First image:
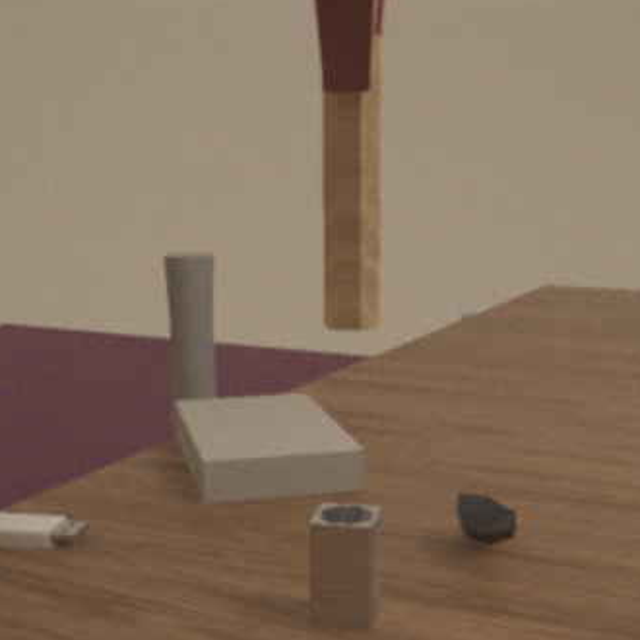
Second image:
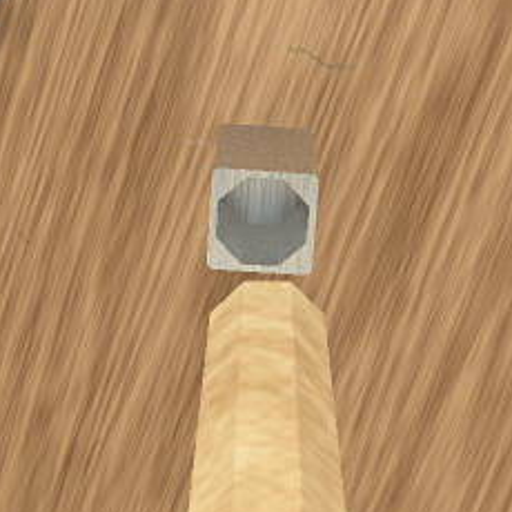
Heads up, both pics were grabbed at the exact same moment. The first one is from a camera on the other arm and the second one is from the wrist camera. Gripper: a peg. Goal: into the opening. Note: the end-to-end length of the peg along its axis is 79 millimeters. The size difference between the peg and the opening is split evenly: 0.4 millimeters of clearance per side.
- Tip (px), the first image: (352, 326)
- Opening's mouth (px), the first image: (346, 514)
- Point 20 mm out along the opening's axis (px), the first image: (345, 451)
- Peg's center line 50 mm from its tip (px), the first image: (352, 147)
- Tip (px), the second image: (267, 335)
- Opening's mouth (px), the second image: (262, 222)
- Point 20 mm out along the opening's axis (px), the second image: (262, 258)
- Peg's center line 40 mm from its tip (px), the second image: (267, 475)
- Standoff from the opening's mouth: 58 mm
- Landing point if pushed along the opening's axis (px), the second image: (267, 211)
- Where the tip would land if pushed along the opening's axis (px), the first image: (352, 515)
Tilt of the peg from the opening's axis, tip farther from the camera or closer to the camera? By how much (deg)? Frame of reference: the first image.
0.0°
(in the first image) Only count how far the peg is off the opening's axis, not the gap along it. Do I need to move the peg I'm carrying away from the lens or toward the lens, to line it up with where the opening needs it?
I need to move it away from the lens.
